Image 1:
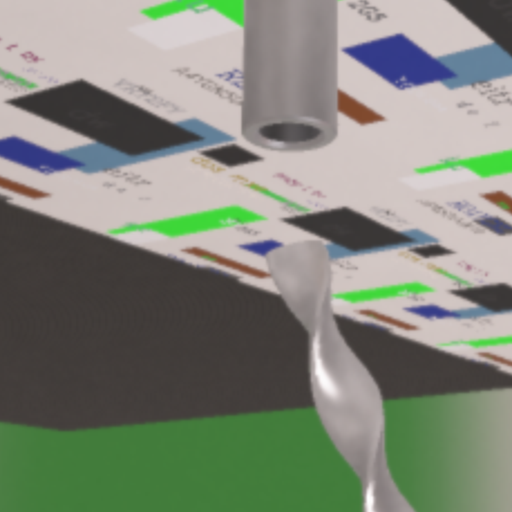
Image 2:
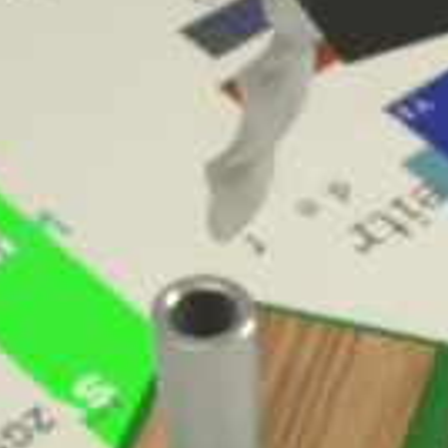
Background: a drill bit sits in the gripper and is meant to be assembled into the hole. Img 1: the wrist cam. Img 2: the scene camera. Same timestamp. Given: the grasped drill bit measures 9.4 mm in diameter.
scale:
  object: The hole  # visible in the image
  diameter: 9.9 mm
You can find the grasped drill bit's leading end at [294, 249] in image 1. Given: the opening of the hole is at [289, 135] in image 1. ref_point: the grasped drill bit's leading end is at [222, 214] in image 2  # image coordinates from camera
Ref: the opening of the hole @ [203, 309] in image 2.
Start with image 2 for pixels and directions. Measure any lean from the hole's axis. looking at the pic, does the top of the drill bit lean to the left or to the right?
right
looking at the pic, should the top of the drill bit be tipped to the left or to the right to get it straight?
left
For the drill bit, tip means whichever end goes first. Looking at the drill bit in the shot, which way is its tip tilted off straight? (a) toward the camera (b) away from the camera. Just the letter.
b
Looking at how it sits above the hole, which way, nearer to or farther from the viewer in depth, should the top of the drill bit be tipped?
Away from the viewer
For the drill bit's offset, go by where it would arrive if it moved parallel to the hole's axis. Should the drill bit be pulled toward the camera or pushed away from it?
pushed
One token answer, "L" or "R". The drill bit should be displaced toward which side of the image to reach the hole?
L
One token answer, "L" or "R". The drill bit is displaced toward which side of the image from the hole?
R
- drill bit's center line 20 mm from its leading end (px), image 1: [335, 365]
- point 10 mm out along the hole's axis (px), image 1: [289, 196]
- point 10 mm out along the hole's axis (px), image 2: [199, 261]
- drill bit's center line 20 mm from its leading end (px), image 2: [250, 142]
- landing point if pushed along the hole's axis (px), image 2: [228, 311]
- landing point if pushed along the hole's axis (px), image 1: [295, 127]
